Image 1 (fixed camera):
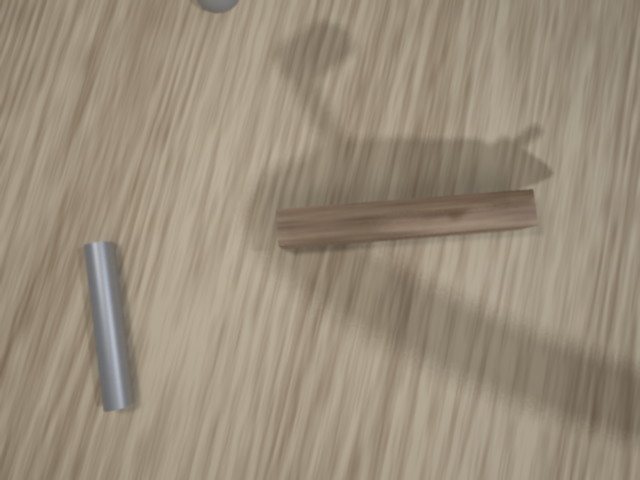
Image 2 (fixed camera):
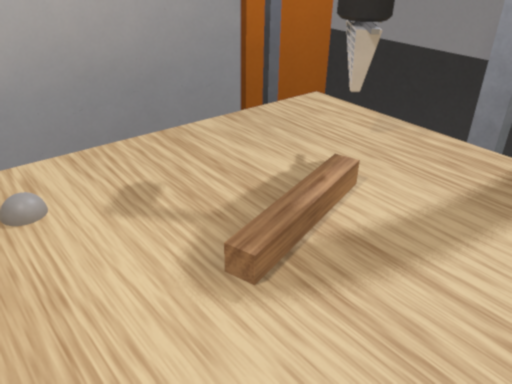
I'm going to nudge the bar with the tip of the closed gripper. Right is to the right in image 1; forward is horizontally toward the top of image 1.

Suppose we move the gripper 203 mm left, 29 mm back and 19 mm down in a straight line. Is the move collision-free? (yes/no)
yes
